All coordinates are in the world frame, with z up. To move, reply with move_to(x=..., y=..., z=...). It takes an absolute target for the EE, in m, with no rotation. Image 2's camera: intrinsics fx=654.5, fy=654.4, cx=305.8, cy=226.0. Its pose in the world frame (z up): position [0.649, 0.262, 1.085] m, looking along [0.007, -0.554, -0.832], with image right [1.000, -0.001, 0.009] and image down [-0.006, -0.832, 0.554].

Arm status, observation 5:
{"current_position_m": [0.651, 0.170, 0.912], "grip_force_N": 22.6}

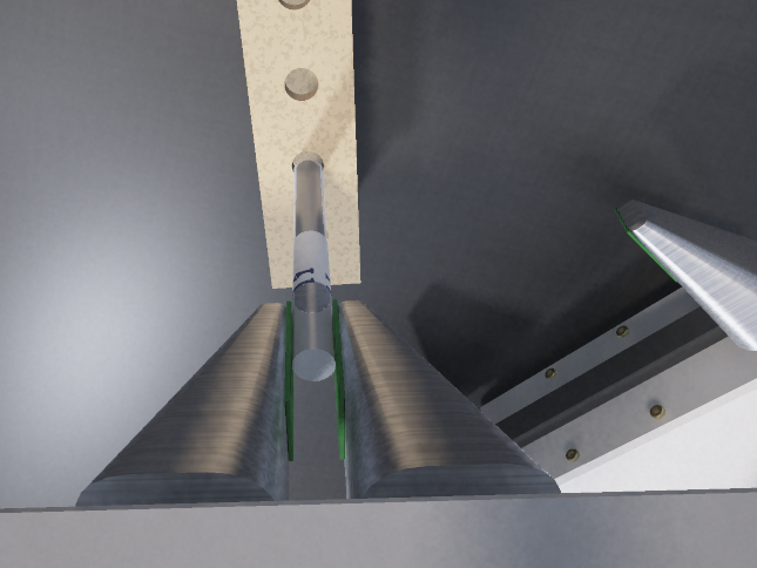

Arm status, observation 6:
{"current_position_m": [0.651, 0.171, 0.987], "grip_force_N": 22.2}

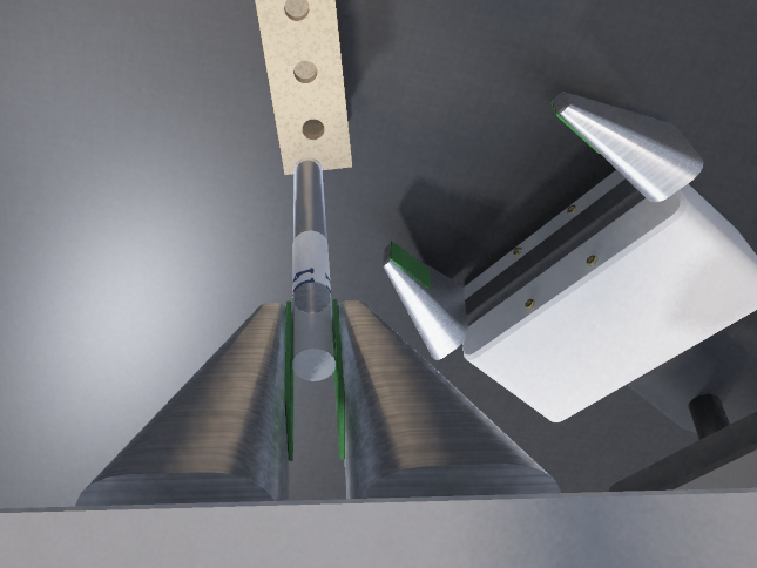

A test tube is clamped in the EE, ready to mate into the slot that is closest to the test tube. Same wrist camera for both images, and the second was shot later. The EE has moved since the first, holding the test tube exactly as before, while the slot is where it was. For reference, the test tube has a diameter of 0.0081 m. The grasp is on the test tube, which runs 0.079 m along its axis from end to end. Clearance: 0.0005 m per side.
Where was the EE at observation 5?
[0.651, 0.170, 0.912]
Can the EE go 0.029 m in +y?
move_to(x=0.651, y=0.200, z=0.987)
